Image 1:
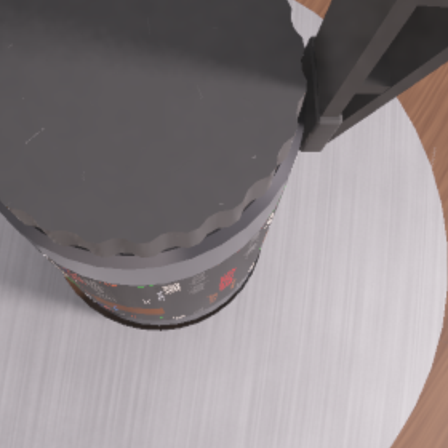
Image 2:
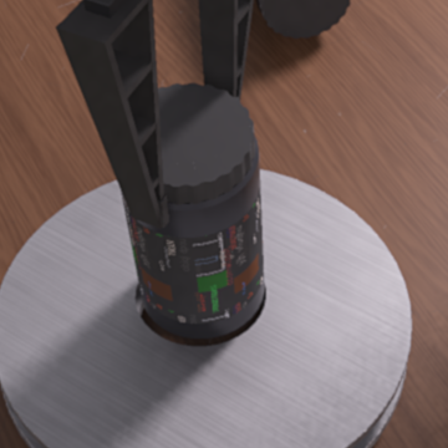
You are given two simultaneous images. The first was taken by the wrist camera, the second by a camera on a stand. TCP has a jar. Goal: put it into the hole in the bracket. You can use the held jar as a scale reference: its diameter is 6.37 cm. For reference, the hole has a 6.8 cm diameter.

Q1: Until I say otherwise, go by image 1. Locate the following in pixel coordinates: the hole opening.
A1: (157, 224)
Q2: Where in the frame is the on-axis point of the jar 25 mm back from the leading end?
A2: (156, 204)
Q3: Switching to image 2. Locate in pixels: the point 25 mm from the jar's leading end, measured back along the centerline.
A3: (199, 260)
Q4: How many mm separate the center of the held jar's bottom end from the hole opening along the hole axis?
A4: 4 mm
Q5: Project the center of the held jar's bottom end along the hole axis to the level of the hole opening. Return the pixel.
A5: (203, 293)
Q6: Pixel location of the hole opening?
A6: (200, 293)
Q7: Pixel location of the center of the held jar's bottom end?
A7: (202, 288)
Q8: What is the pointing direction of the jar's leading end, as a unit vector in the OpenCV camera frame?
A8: [0.03, 0.57, 0.82]
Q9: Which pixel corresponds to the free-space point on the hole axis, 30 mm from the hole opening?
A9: (198, 255)
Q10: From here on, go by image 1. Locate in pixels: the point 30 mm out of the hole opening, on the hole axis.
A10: (160, 199)
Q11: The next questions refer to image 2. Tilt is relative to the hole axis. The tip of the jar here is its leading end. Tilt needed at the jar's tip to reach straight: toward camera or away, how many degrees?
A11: Toward, 4°
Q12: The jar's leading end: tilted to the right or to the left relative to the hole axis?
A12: Right
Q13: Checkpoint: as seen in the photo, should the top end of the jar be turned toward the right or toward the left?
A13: right
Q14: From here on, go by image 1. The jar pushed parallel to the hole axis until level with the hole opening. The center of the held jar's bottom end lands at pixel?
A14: (160, 227)
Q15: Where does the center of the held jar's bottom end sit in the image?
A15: (160, 224)
